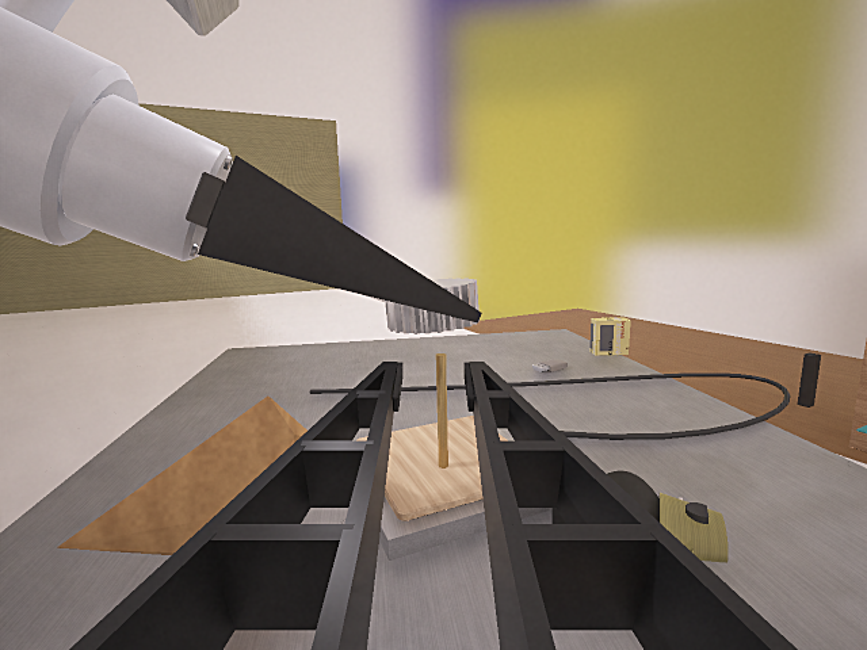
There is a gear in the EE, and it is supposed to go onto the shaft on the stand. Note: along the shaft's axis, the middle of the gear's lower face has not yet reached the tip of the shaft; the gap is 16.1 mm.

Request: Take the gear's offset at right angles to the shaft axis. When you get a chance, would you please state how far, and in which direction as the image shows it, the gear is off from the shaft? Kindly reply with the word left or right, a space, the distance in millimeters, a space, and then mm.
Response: left 3.1 mm
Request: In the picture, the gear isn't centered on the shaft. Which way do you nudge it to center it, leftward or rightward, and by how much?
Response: Rightward, 3.1 mm
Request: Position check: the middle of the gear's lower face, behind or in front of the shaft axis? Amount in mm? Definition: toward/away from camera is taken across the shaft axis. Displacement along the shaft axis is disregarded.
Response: Can't tell exactly from this view: somewhere between 11.0 mm in front and 0.0 mm. A closer look or another angle would help.
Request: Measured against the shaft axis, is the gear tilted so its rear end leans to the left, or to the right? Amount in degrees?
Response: 3.6° left
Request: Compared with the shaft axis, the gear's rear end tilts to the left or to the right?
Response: Left
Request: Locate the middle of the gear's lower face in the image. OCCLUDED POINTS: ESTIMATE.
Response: (433, 323)
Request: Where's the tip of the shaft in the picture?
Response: (440, 354)
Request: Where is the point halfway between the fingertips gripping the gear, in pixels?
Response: (453, 308)
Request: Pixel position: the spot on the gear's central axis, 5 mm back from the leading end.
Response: (432, 313)
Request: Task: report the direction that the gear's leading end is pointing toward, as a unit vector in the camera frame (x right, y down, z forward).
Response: [0.09, 0.98, 0.20]
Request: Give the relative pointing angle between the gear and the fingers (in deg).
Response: 61.4
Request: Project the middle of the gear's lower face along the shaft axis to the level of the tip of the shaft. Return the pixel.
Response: (434, 355)
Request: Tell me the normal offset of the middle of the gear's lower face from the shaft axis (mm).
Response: 3.7
